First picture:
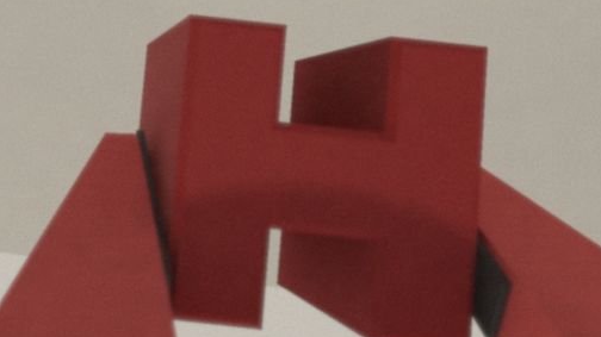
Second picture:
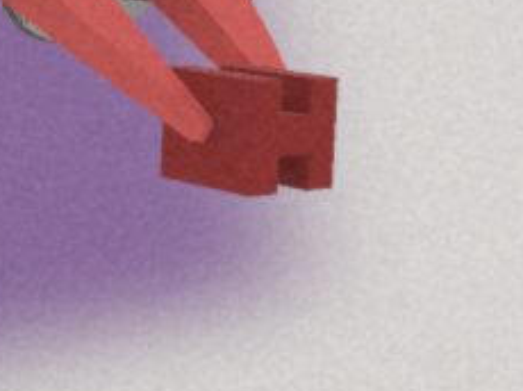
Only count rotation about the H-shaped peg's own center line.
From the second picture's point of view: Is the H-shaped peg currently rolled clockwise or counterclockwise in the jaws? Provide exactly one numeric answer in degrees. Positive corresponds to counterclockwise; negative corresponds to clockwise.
4.4

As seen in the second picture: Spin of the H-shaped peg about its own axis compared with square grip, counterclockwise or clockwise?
counterclockwise

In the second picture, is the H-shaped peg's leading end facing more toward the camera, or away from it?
toward

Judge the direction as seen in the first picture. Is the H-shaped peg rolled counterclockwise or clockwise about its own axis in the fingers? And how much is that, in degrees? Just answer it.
clockwise, 4.4 degrees

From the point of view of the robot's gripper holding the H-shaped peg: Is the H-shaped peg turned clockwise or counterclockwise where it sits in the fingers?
clockwise
